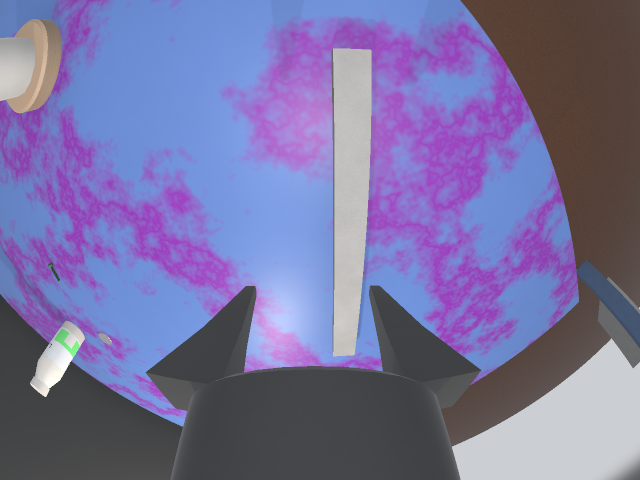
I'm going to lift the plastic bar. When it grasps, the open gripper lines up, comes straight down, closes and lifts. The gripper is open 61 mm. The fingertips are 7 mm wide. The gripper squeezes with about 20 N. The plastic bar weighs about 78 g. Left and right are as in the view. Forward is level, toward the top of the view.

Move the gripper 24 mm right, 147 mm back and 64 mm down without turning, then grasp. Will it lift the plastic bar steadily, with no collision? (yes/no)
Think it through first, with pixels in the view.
Open fingertips: (308, 353) and (365, 351)
Their height above the table: 5 mm
Way in: clear.
Between the pads: nothing. They close 4 mm to the side of it.
Answer: no

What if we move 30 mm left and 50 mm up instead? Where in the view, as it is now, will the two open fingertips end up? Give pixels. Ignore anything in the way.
(174, 361) and (315, 372)

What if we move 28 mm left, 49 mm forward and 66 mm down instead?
(227, 169) and (315, 166)

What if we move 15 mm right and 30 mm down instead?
(287, 258) and (383, 258)

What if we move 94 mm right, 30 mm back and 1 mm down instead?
(414, 320) and (489, 311)
